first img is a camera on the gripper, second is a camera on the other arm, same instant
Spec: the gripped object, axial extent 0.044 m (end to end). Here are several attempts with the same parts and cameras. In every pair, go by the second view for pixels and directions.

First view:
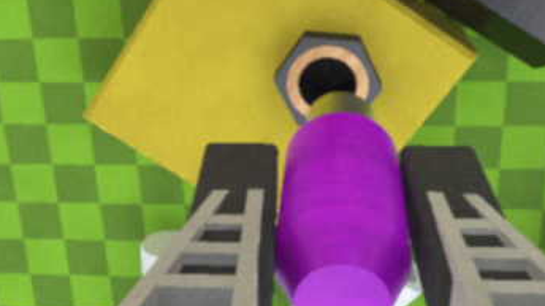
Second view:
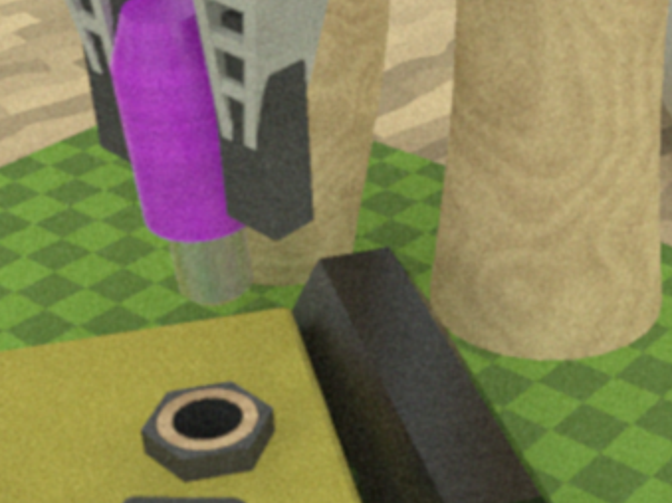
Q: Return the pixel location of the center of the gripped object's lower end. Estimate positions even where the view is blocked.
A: (217,290)

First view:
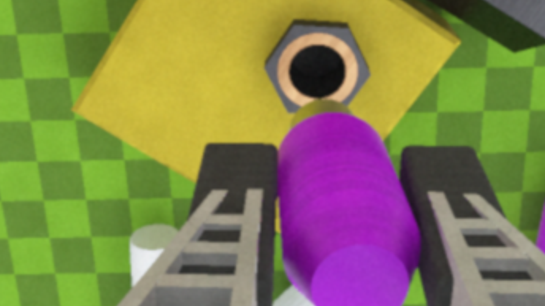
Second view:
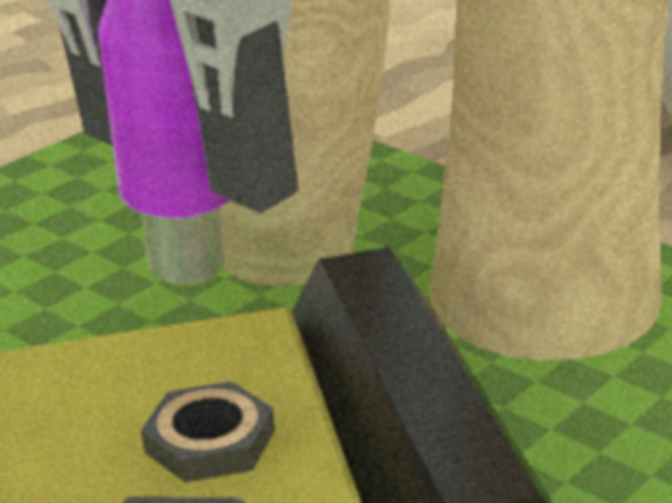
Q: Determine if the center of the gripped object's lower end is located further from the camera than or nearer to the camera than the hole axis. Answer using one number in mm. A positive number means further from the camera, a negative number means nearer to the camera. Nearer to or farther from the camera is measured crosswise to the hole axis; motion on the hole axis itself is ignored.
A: -0.1
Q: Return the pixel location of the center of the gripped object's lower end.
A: (187,270)
